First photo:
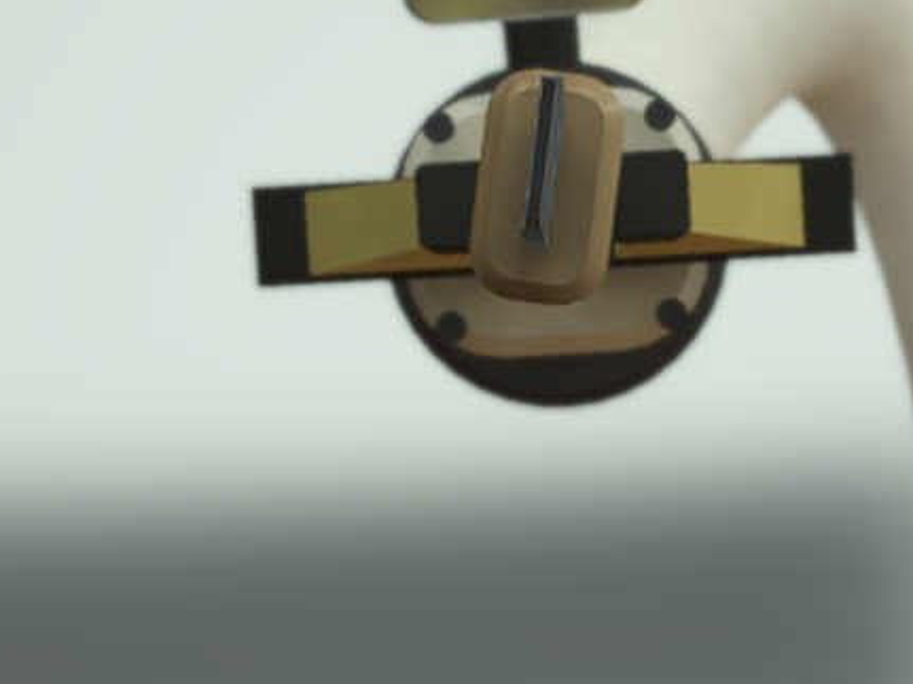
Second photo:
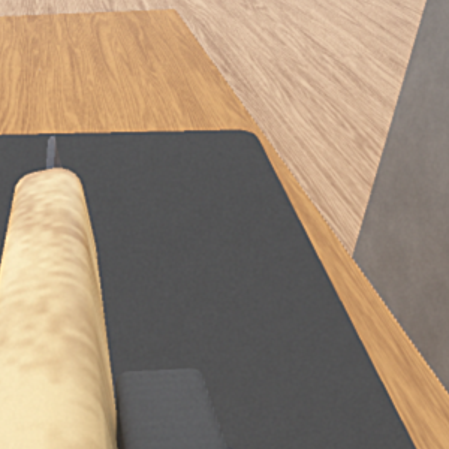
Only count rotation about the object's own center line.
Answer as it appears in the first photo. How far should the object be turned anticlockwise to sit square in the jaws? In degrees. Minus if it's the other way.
11
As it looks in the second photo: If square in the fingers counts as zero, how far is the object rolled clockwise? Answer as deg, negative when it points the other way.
-11
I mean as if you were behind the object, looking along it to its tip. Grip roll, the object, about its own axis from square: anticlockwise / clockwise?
Anticlockwise
